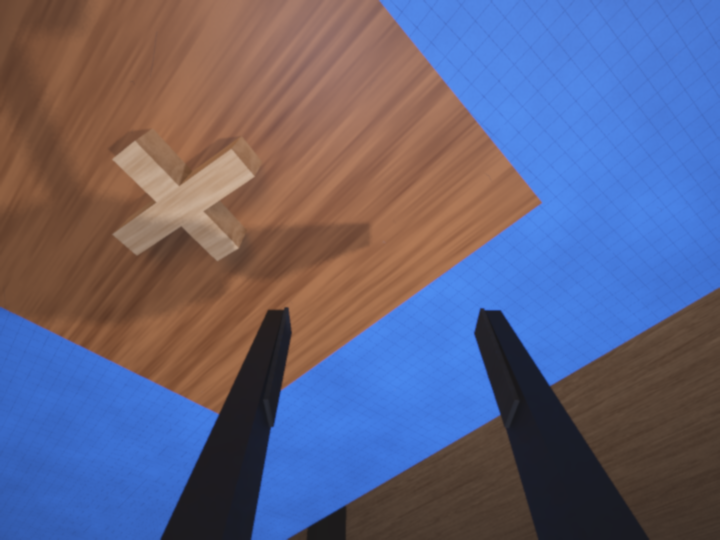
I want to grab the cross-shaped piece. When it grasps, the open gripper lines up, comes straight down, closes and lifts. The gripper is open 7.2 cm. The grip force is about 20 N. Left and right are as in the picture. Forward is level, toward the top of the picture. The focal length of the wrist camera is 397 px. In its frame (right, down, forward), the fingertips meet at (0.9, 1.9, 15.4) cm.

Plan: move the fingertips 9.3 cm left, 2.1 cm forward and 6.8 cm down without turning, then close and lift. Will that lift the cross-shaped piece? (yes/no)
yes
